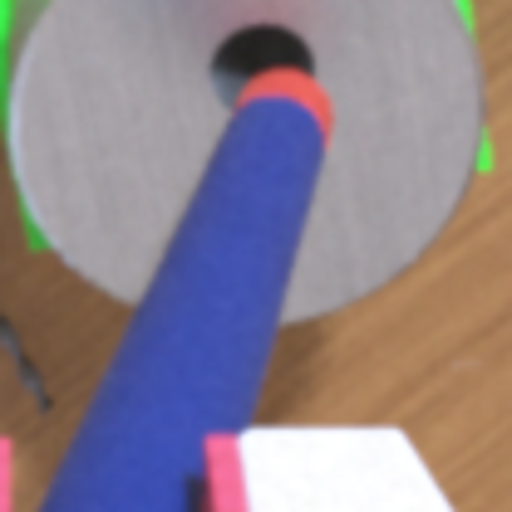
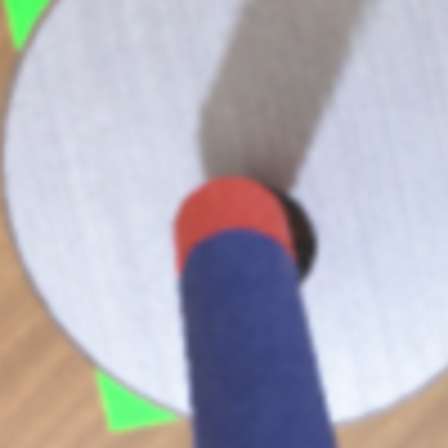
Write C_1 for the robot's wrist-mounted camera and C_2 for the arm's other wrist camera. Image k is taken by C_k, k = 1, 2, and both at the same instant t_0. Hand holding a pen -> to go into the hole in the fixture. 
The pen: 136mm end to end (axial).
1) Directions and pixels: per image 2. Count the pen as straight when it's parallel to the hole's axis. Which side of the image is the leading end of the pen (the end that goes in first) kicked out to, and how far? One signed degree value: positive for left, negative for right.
11°
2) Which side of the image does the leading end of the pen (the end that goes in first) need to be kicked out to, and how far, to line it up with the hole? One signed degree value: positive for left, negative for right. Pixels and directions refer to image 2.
-11°
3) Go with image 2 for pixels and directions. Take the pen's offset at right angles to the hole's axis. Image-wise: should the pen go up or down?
Down
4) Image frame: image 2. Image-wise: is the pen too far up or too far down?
Too far up
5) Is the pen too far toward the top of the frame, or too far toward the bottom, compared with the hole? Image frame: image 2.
Too far toward the top
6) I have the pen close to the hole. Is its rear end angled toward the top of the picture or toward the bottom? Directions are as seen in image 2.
Bottom
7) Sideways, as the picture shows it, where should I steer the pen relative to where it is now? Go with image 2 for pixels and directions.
Further right
